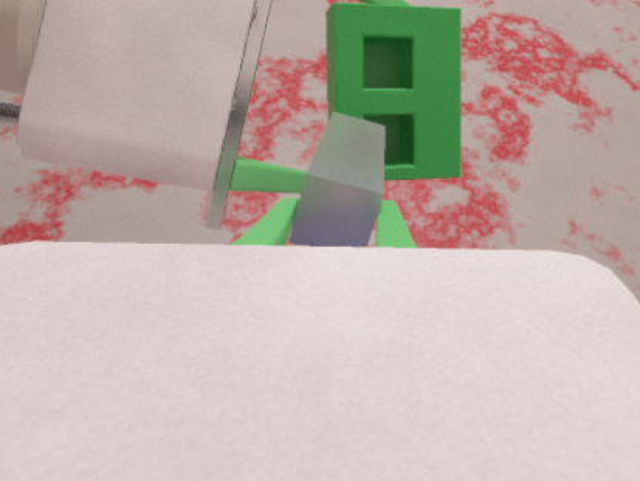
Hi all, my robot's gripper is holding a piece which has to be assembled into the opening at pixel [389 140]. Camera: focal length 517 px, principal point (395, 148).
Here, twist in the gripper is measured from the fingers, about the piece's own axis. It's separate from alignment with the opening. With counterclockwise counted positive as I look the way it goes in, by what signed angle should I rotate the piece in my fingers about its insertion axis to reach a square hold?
15°
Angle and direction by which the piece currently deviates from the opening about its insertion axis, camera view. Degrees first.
15° clockwise
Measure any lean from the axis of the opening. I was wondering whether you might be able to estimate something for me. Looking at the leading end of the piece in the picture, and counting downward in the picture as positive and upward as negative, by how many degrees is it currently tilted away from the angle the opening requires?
-14°
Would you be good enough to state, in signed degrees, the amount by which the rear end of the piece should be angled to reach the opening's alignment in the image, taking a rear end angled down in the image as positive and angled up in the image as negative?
-14°
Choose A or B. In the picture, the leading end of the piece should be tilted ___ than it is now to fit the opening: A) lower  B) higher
A
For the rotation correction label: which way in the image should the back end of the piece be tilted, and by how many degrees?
Right, 14°
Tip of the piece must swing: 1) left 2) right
1
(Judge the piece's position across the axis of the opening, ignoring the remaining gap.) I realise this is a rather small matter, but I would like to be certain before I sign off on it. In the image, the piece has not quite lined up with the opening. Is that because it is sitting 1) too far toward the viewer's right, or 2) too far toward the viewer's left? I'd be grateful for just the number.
2
